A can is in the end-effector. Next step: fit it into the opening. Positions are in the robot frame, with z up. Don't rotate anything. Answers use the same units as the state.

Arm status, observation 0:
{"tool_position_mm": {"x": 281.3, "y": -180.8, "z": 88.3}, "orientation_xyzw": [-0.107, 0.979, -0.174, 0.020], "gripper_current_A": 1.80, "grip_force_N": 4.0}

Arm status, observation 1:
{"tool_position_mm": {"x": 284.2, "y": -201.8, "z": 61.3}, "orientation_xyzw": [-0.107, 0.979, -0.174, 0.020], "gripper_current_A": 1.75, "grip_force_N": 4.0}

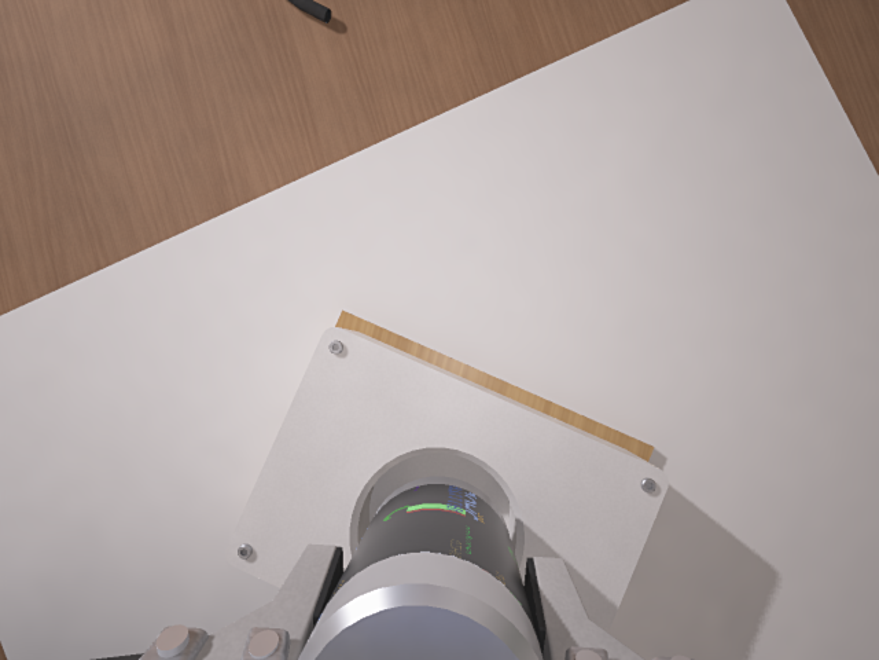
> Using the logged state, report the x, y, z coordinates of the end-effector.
{"x": 284.2, "y": -201.8, "z": 61.3}
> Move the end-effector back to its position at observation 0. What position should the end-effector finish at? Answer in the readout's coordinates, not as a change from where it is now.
{"x": 281.3, "y": -180.8, "z": 88.3}
